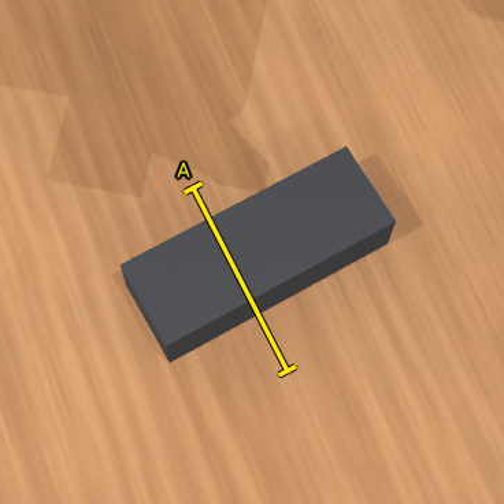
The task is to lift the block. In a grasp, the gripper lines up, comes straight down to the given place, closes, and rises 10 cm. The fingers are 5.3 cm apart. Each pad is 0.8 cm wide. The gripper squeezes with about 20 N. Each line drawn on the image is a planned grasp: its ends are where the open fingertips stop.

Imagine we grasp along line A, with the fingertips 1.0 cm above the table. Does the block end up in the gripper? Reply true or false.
true
